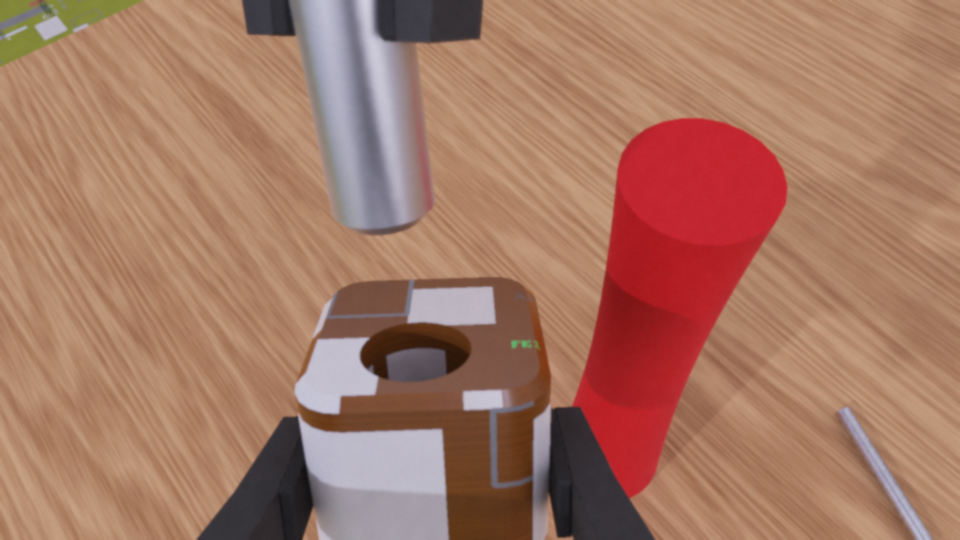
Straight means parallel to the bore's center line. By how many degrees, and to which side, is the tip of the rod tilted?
3.7° to the right
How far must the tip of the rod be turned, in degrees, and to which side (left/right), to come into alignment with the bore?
3.7 degrees, left
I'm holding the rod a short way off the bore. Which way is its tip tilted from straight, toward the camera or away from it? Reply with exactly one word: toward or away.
away
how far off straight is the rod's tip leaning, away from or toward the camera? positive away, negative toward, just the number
+3.3°
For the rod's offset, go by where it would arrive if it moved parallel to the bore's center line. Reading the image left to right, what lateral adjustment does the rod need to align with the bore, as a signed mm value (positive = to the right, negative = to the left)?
+2.8 mm
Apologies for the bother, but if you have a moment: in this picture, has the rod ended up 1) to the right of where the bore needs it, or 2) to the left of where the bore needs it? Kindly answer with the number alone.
2
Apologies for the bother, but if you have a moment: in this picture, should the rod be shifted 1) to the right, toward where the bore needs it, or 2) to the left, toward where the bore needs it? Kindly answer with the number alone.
1
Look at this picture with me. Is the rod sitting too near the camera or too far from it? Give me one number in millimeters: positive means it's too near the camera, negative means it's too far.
+5.7 mm
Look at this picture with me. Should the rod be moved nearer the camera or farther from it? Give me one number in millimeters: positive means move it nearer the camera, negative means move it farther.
-5.7 mm
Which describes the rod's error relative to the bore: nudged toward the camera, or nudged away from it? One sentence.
It's nudged toward the camera.
